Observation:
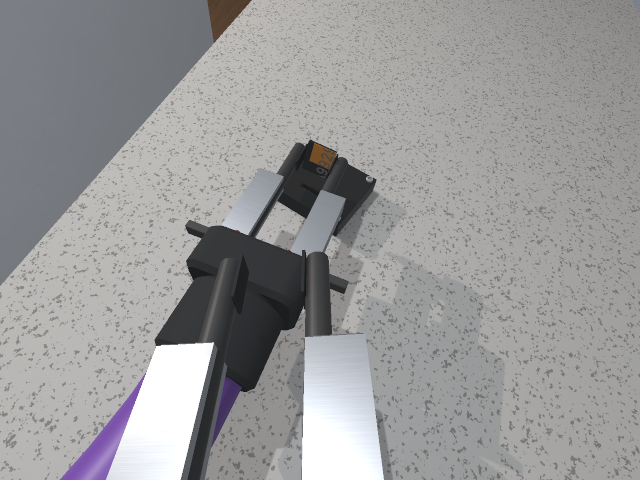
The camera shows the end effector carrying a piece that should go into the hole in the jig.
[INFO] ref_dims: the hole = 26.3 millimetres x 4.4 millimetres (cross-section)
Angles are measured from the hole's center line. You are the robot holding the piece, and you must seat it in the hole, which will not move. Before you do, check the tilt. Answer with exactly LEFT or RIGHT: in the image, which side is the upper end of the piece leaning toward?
RIGHT
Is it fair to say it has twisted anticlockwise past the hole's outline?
Yes
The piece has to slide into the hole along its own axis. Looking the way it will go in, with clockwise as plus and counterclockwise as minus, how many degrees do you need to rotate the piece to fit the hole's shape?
+13°
